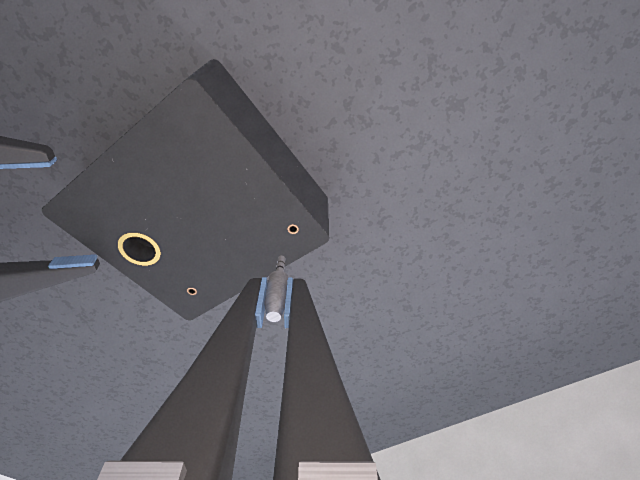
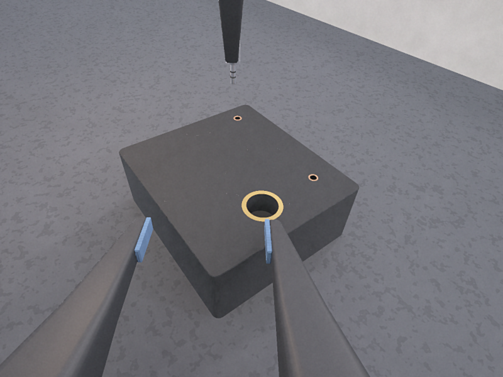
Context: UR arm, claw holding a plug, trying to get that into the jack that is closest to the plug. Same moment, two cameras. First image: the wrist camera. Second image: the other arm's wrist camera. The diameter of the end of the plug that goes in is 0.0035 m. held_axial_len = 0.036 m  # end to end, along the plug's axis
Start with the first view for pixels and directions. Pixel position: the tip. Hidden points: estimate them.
[281, 257]
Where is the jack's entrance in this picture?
[293, 229]
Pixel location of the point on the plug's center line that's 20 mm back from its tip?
[277, 287]
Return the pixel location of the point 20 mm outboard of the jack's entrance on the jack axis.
[290, 252]
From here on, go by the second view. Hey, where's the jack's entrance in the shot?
[237, 118]
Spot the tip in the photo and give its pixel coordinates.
[233, 83]
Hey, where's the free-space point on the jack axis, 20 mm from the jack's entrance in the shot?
[237, 92]
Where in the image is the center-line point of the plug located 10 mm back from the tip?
[233, 68]
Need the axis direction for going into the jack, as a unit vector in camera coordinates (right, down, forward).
[-0.03, 0.71, 0.70]
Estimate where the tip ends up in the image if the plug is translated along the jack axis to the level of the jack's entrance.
[233, 120]
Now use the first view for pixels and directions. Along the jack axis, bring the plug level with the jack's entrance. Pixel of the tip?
[286, 224]
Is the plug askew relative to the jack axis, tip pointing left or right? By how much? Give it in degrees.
0°
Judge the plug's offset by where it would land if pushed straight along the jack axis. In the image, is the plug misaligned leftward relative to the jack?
Yes
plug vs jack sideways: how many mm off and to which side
4 mm, left
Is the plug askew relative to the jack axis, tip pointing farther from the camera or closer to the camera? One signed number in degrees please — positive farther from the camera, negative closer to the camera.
0
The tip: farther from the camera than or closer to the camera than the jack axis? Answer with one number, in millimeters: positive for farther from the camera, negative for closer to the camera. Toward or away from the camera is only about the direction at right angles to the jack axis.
-3
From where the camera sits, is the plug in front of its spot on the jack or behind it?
in front
